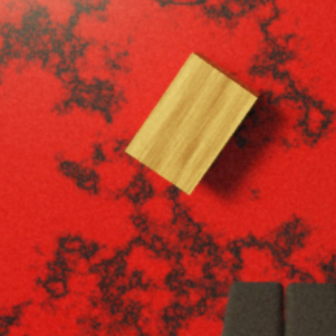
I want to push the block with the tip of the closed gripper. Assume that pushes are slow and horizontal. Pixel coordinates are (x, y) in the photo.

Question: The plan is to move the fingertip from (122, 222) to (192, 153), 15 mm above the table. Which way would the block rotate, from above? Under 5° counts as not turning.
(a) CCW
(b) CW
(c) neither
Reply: a
